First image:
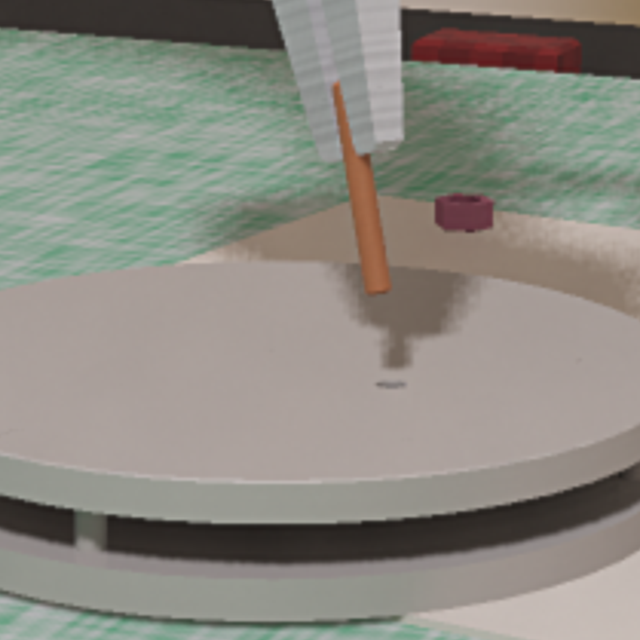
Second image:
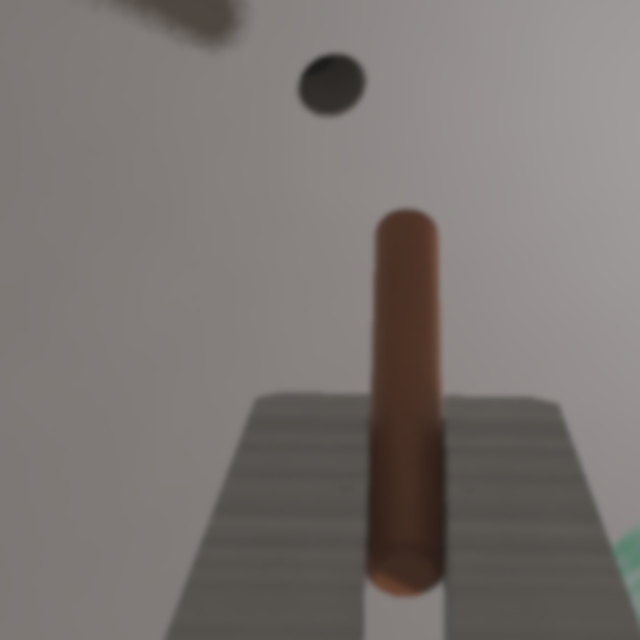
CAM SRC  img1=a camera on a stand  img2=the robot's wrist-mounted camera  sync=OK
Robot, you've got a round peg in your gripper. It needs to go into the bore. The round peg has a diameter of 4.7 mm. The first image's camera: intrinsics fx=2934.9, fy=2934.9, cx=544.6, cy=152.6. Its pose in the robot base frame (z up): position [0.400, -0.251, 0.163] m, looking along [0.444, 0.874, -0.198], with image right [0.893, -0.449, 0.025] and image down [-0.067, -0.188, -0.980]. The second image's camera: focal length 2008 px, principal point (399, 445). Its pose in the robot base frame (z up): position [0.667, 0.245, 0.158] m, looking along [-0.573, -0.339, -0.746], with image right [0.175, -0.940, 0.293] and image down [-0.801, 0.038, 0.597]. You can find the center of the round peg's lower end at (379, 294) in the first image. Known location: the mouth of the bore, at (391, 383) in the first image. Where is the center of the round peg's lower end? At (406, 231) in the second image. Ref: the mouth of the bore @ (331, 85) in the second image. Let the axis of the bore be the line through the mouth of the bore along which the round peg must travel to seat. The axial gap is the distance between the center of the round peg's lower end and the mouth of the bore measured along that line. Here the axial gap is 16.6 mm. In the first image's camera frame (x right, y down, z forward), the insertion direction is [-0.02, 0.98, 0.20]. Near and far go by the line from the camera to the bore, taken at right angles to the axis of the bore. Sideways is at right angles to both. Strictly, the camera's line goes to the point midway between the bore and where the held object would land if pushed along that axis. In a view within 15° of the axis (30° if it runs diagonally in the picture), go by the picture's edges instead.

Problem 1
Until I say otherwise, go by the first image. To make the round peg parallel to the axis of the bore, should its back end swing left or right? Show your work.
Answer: Tip at (379, 294)
20 mm back along its center line: (360, 178)
If it were straight, that would be at (380, 179)
The difference has a component of 20.7 px left
At about 5.89 px/mm, that's 20.7 / 5.89 = 3.5 mm
Its back end leans asin(3.5 / 20) = 10° that way, so its tip points right
Answer: Right
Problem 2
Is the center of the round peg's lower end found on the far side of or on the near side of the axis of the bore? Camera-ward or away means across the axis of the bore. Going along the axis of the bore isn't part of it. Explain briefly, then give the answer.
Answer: The first image: tip at (379, 294), bore at (391, 383)
The second image: tip at (406, 231), bore at (331, 85)
Let g be the gap along the axis, d the offset away from the first image's camera, and s the offset to the right in the first image
s ≈ -2.3 mm
In the first image it looks 15.2 mm out along the axis: 0.96 g + 0.28 d = 15.2
In the second image it looks 11.8 mm out along the axis: 0.53 g - 0.73 d - 0.43 s = 11.8
Solving: g = 16.6 mm, d = -2.7 mm
Answer: Near side
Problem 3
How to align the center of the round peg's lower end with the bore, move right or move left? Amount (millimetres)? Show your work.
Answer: Tip at (379, 294), bore at (391, 383)
Gap along the axis ≈ 16.6 mm
Pushed straight in, it lands at (377, 388)
Its miss has a component of 13.6 px left
Scale that way ≈ 5.82 px/mm
Offset = 13.6 / 5.82 = 2.3 mm
Answer: Right, 2.3 mm
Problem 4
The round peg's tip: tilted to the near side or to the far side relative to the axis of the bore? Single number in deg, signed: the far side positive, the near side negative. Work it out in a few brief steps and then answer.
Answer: If it were straight, the round peg would be seen about 76° from end-on
It's seen about 90° from end-on
Its back end leans 90 - 76 = 14° to the far side, so its tip points to the near side
Answer: -14
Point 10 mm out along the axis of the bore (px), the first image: (392, 327)
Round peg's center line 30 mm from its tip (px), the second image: (405, 498)
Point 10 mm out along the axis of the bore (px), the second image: (367, 147)
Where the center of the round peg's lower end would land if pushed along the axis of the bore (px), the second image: (344, 123)
